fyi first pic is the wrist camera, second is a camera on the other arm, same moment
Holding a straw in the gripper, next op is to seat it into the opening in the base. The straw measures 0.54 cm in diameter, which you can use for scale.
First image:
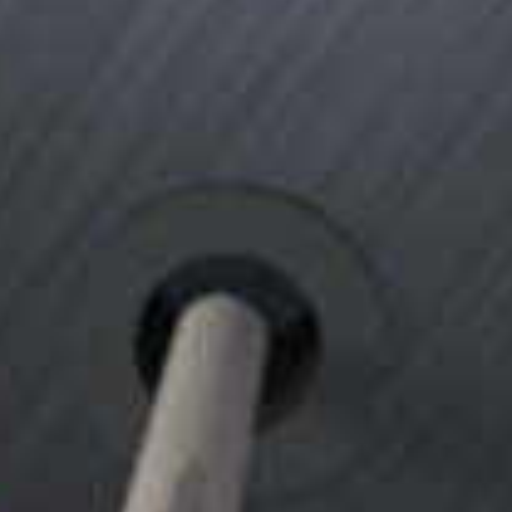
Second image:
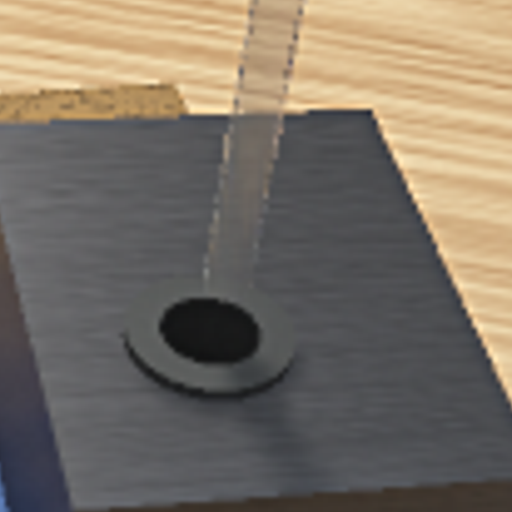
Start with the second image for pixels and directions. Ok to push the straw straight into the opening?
Yes. It's lined up and straight, so push it straight in.
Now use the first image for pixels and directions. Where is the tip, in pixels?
[222, 339]
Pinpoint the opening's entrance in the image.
[228, 347]
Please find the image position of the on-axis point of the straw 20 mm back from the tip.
[204, 415]
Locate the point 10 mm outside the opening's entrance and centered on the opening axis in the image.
[223, 383]
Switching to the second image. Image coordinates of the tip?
[226, 286]
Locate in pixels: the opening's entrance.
[210, 330]
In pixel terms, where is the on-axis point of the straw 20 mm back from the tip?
[252, 140]
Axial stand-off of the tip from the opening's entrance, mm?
5.7 mm
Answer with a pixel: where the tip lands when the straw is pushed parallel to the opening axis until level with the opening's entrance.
[218, 323]
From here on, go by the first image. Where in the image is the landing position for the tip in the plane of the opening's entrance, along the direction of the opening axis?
[224, 320]
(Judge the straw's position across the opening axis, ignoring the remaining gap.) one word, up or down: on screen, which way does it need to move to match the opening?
down
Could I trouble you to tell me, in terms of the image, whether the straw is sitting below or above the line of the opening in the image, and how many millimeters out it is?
Above, 1.7 mm
